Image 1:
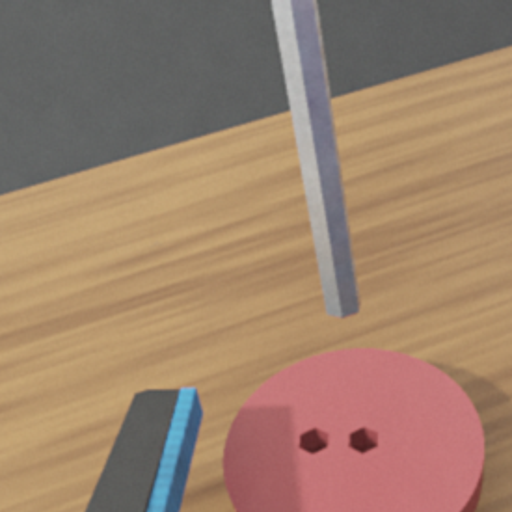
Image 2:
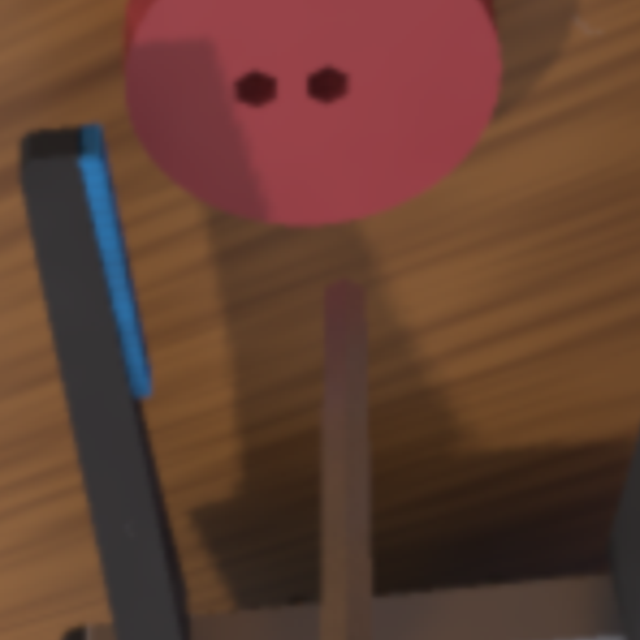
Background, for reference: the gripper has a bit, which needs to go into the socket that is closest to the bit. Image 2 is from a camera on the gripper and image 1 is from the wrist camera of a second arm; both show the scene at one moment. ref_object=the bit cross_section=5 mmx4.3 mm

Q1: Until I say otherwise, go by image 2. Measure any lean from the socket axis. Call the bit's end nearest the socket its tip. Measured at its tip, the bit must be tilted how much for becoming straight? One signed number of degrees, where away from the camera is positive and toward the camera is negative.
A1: -18°
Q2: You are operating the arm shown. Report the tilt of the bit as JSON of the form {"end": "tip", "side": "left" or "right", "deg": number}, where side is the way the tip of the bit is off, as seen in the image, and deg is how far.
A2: {"end": "tip", "side": "right", "deg": 2}
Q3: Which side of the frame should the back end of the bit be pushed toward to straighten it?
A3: Right
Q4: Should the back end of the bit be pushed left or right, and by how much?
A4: Right, 2°
